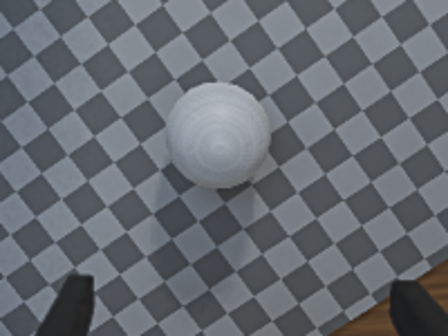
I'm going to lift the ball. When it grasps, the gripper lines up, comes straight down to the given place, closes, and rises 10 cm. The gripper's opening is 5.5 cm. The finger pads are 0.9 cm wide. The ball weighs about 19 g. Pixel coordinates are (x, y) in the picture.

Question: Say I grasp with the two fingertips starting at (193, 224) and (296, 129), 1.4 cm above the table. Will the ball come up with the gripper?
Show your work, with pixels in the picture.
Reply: Way in: clear.
The fingers overlap it by 1.7 cm from their tips.
They only catch its edge, so the first finger pushes it aside.
Answer: No
